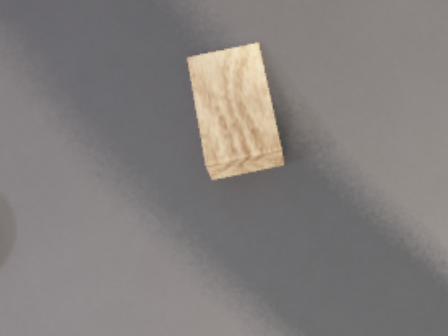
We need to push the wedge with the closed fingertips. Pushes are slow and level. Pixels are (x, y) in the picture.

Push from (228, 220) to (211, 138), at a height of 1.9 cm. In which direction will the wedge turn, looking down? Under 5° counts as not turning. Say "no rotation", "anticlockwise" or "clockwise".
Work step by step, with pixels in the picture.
In the picture, it goes mostly up.
The center of mass is at (237, 122). Projected to the push's height, it's at (235, 117).
The push's line passes left of the center of mass.
Pushing up, left of the center of mass, turns it clockwise.
Answer: clockwise
